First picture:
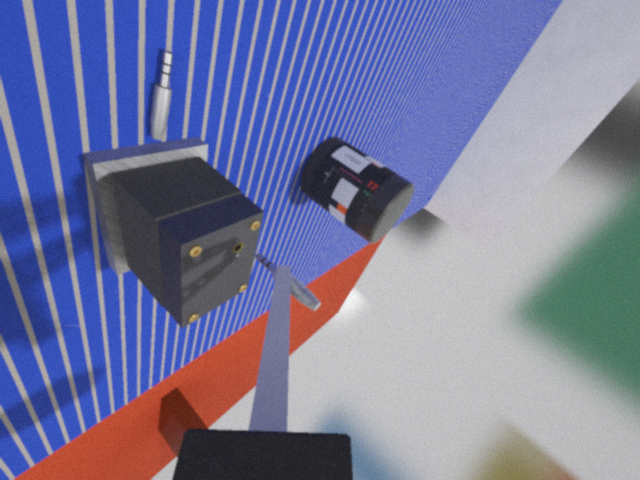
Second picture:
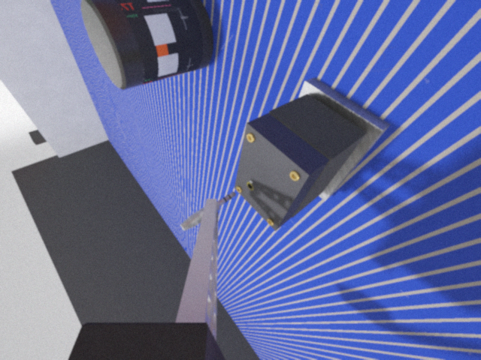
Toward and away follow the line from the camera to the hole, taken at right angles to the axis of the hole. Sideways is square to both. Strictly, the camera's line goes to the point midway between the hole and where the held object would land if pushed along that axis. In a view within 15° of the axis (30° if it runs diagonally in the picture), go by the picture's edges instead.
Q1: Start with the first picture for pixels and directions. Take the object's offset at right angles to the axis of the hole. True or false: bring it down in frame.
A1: True
